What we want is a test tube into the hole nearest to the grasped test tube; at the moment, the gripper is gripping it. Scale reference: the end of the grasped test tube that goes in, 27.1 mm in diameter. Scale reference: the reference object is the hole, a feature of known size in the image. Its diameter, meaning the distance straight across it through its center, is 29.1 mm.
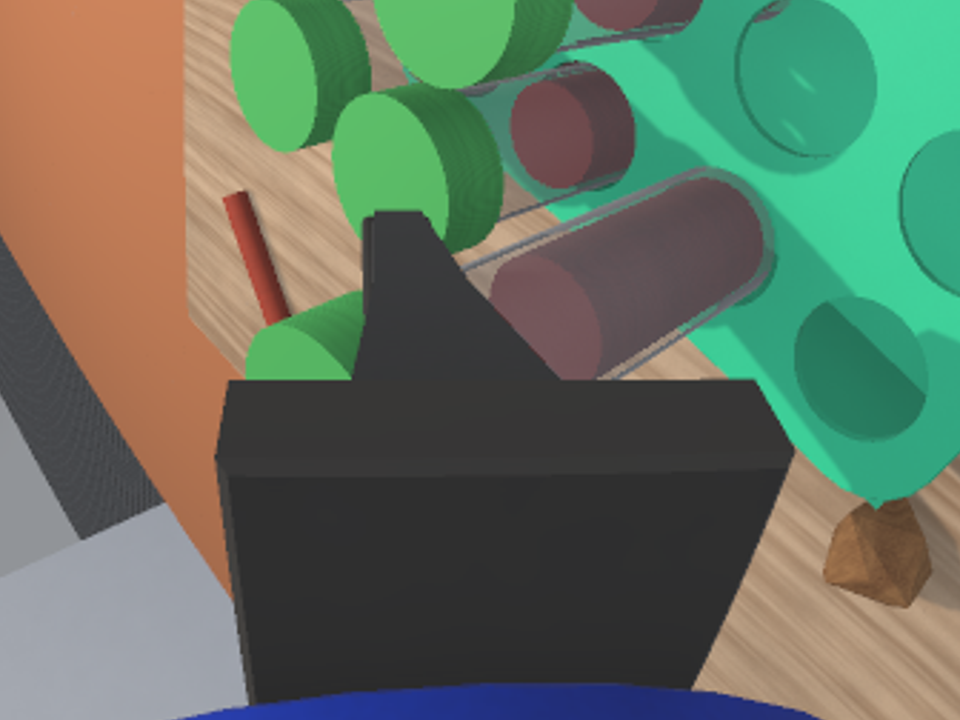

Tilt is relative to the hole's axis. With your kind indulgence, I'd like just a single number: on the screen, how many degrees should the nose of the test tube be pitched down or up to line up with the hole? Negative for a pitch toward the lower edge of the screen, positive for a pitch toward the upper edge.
-2°
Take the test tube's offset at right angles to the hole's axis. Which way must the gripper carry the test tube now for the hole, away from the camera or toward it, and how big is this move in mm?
Away from the camera, 1.3 mm.
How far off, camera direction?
1.3 mm too close to the camera.
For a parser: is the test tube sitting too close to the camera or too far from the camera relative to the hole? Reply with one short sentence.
It is too close to the camera.
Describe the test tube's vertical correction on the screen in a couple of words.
Move it down
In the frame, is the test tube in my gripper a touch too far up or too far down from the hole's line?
up
